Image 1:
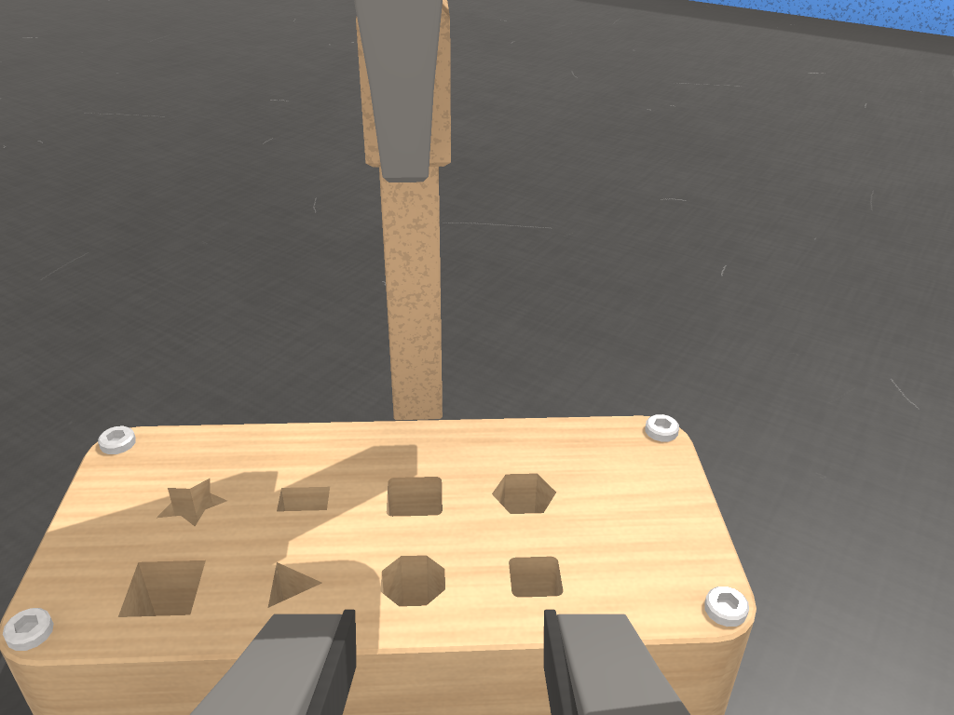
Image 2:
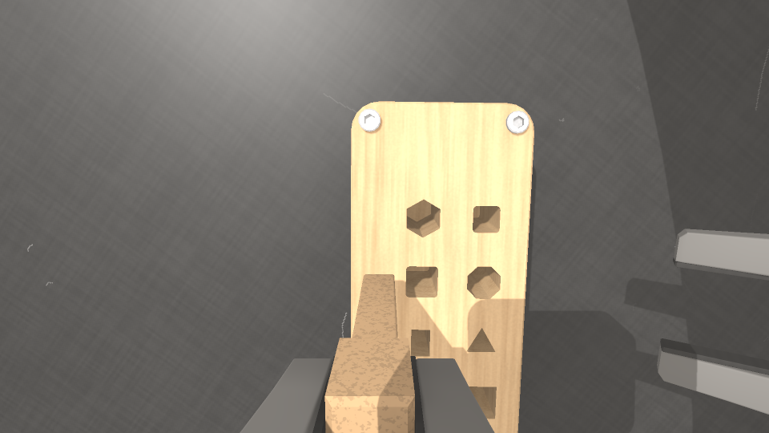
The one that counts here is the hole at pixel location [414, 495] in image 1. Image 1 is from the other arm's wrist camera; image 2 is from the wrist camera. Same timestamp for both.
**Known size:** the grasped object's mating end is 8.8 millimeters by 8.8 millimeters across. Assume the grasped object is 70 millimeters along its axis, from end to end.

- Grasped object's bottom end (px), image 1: (418, 405)
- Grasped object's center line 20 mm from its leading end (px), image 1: (414, 313)
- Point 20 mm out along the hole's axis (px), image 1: (410, 408)
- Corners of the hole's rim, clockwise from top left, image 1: (388, 477), (441, 476), (442, 515), (386, 516)
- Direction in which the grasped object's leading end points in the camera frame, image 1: [-0.01, 0.82, 0.58]
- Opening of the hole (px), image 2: (421, 282)
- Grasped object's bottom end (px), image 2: (379, 289)
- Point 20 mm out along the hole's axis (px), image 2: (427, 303)
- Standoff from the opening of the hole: 10.4 mm
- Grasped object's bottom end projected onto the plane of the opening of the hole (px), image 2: (379, 279)
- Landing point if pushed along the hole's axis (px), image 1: (419, 448)

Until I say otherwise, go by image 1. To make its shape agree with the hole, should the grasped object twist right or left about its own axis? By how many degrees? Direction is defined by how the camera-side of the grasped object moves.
Left, 1°

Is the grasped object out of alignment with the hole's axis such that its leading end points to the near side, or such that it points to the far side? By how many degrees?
0°

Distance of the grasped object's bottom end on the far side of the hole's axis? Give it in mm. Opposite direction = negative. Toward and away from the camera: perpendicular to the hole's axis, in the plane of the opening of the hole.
12.9

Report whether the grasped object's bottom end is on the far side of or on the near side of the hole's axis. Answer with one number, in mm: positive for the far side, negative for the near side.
12.9
